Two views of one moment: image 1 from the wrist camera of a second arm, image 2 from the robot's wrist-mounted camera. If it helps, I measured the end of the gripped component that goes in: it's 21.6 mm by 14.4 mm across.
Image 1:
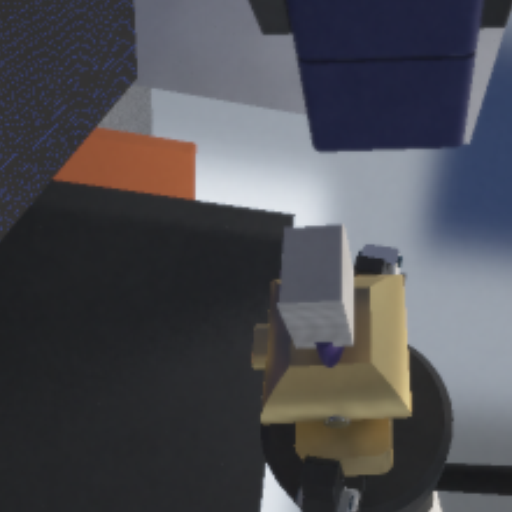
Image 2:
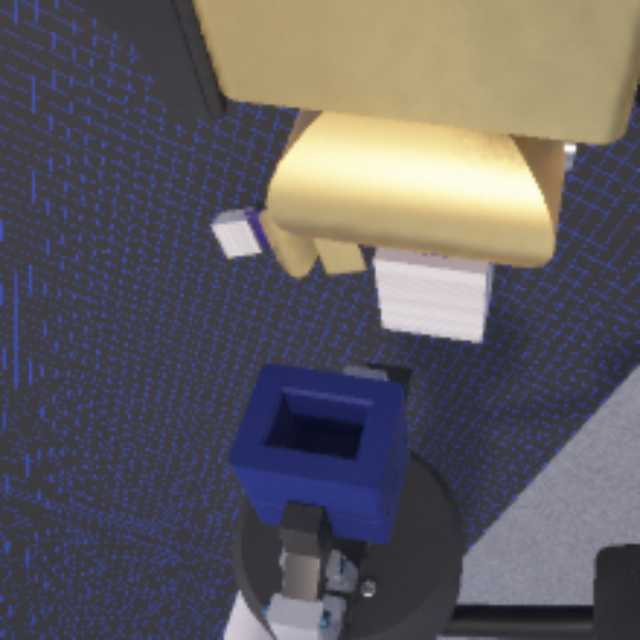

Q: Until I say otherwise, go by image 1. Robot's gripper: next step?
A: Shift the gripped component 20 mm right and 25 mm away from the camera. Then guide it straight in.

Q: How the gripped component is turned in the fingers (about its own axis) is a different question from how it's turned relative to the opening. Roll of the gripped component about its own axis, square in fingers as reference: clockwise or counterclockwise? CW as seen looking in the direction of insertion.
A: clockwise
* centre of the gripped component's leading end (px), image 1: (311, 262)
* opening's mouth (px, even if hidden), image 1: (385, 84)
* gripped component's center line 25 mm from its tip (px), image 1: (327, 313)
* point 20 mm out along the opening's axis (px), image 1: (386, 151)
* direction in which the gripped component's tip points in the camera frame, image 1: [-0.04, -0.51, -0.86]
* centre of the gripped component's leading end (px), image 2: (438, 310)
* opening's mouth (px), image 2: (318, 422)
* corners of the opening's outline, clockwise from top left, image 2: (283, 390), (369, 403), (355, 456), (264, 442)
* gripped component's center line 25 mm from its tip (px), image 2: (436, 229)
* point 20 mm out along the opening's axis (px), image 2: (304, 376)
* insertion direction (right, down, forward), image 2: [-0.01, 0.51, 0.86]
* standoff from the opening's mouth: 27 mm
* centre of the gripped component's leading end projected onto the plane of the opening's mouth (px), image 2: (439, 378)
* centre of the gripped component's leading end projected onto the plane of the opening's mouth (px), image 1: (293, 185)
